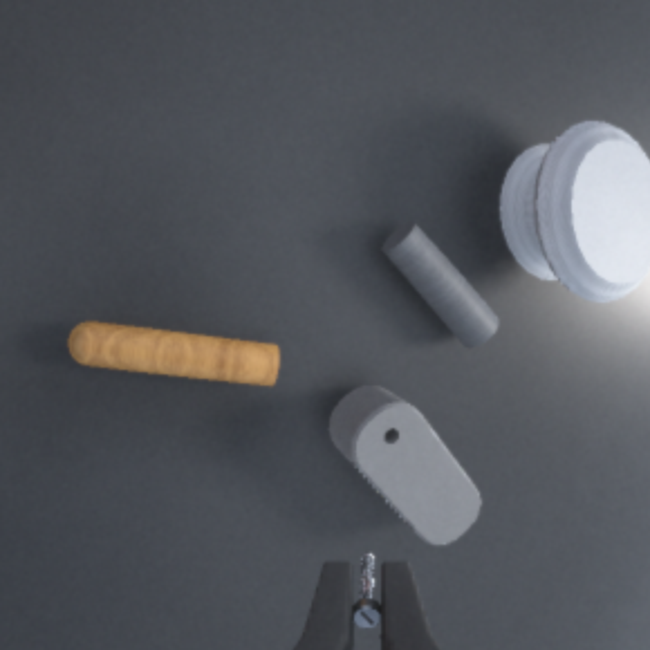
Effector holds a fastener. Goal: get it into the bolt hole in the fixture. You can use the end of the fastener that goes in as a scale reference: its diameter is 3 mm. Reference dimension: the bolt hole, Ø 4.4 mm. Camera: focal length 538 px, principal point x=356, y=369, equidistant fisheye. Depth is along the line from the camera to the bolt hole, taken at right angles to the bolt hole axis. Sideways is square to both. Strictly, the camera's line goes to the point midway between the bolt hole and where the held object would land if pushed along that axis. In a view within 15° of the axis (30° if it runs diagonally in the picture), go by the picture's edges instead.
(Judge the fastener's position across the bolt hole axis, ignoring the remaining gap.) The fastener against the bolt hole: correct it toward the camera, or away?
toward the camera

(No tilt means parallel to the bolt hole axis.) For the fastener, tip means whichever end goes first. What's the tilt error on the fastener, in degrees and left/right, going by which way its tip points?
16.1° right

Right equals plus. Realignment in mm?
25 mm

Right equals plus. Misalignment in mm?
-25 mm

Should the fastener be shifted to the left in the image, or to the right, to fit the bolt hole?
It should be shifted to the right.

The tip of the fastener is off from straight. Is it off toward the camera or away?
away

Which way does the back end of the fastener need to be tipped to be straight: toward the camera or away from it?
The back end needs to be tipped away from the camera.
